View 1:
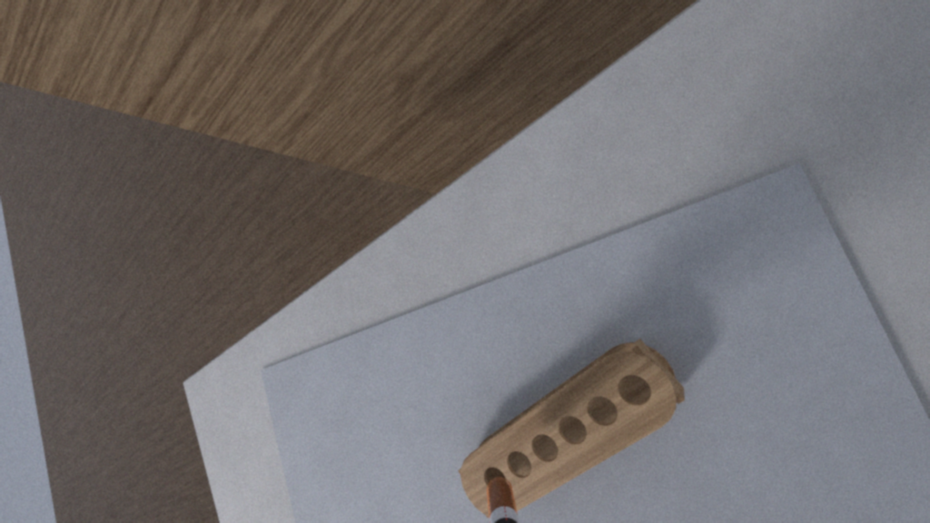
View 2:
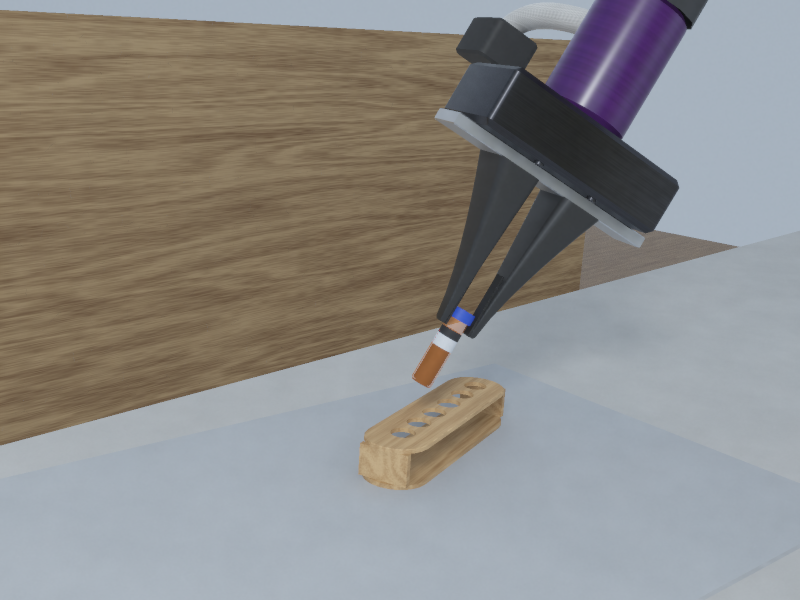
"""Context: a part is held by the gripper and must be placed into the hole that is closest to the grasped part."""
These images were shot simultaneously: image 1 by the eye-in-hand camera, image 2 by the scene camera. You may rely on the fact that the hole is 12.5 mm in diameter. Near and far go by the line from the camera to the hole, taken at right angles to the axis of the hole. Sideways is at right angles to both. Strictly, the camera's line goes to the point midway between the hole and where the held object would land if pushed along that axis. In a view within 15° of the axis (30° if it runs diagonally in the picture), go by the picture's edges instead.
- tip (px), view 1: [499, 488]
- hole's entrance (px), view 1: [519, 464]
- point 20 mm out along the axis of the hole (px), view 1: [502, 487]
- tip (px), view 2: [420, 382]
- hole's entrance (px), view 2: [419, 422]
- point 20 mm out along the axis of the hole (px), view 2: [421, 384]
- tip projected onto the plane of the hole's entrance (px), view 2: [417, 422]
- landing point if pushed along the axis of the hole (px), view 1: [517, 464]
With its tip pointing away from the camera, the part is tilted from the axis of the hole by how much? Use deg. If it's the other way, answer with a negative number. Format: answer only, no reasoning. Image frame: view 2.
-13
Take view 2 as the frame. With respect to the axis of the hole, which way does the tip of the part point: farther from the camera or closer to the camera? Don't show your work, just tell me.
closer
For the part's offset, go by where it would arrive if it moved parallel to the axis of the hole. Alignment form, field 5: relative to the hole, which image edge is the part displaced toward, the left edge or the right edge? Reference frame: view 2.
Left edge
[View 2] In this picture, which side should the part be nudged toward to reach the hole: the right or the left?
It should be nudged toward the right.
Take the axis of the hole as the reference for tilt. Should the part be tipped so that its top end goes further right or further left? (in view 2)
left
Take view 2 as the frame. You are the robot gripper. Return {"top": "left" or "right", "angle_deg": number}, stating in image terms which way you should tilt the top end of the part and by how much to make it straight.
{"top": "left", "angle_deg": 26}
